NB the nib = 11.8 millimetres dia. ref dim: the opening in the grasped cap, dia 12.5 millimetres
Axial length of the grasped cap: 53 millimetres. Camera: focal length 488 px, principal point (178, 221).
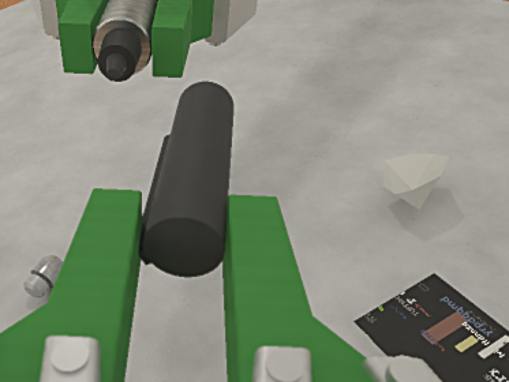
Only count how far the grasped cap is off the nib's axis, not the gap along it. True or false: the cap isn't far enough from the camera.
False
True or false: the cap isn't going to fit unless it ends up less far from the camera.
True
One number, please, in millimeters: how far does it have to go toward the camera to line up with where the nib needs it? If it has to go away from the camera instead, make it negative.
+1.1 mm
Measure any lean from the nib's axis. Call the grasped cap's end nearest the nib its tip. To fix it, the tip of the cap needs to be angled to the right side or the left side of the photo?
It needs to be angled to the left side.
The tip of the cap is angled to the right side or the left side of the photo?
It is angled to the right side.
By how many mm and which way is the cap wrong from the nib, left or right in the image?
25.2 mm right
